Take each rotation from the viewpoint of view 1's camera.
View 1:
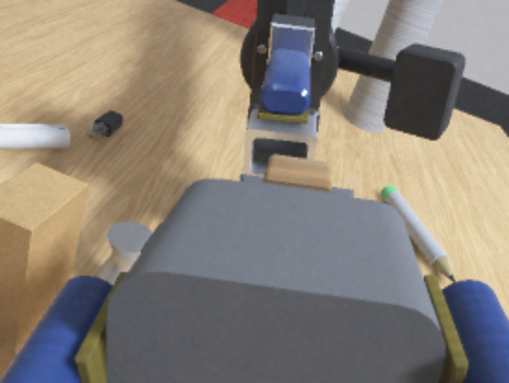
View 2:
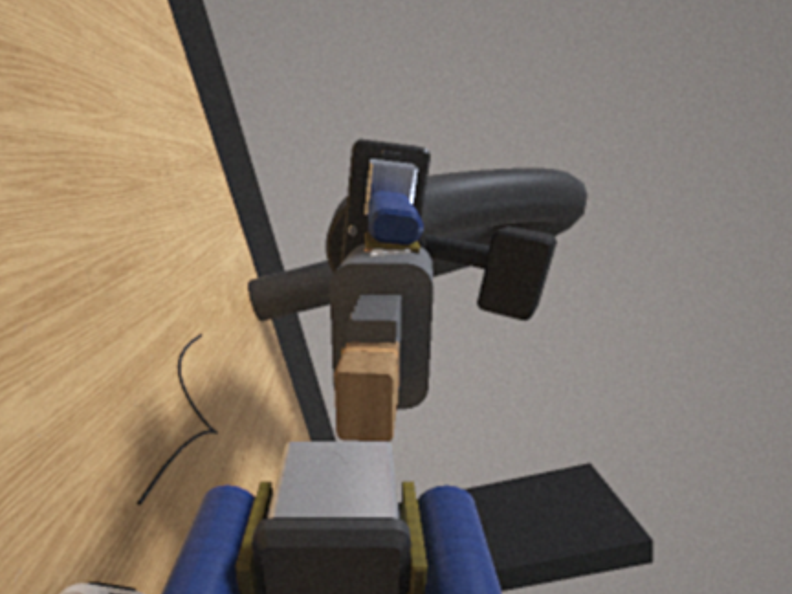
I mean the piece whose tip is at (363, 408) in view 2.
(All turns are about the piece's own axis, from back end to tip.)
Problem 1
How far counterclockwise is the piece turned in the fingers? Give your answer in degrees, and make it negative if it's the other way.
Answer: -7
